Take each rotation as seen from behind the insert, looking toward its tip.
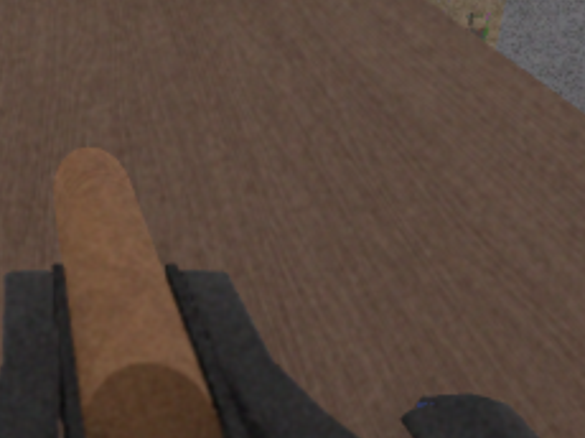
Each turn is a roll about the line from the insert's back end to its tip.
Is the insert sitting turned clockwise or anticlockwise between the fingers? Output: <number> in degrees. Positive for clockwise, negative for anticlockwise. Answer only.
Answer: -15
